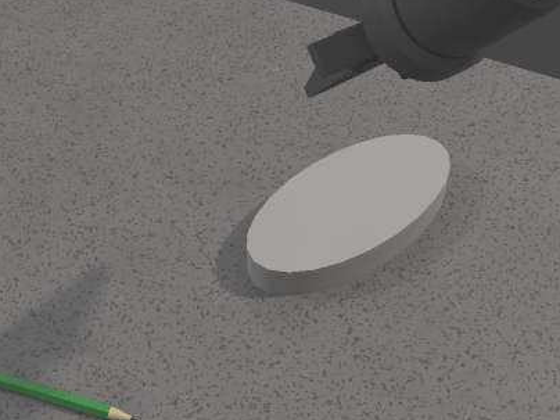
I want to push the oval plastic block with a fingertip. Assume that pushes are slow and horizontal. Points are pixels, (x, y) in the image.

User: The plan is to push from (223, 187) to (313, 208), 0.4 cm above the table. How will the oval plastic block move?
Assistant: It slides along with almost no turn.
